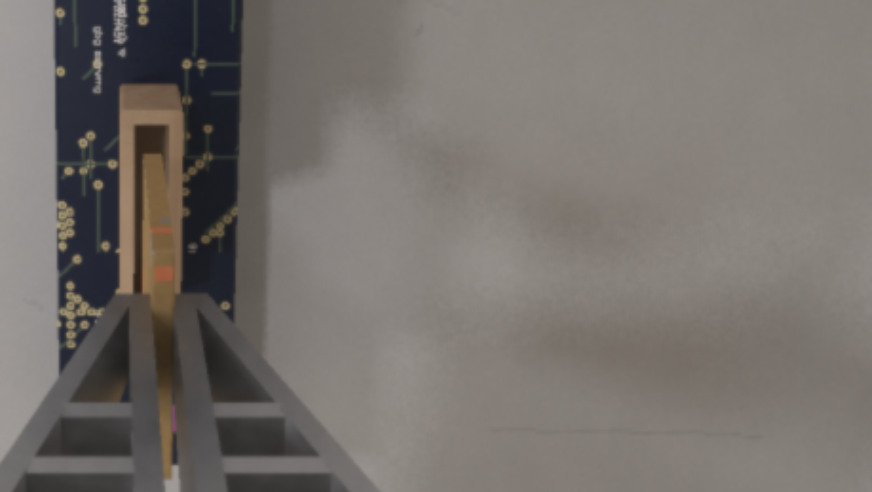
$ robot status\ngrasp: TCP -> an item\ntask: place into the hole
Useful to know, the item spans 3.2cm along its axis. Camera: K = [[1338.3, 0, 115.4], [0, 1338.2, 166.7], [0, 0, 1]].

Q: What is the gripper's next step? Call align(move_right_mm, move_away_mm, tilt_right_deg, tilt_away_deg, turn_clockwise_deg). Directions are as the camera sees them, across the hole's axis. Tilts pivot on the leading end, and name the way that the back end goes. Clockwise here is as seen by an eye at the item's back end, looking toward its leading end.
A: align(0.1, 0.0, 0, 0, 0)
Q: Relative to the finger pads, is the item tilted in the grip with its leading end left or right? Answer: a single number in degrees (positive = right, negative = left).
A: 0
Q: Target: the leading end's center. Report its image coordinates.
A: (151, 250)
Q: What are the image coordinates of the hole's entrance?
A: (150, 225)
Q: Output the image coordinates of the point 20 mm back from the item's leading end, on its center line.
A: (157, 318)
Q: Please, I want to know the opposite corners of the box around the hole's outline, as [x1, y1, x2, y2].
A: [133, 123, 169, 322]
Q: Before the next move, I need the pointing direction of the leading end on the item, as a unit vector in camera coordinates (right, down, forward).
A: [-0.01, -0.29, 0.96]
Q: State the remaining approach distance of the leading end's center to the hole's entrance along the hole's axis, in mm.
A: 8.8 mm
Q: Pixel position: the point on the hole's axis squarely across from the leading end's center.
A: (152, 250)
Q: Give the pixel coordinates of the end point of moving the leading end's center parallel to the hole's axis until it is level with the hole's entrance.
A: (149, 225)
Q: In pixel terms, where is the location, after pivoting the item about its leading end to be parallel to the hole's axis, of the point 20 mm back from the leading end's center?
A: (156, 317)
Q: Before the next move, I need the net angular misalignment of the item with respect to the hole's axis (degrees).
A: 0
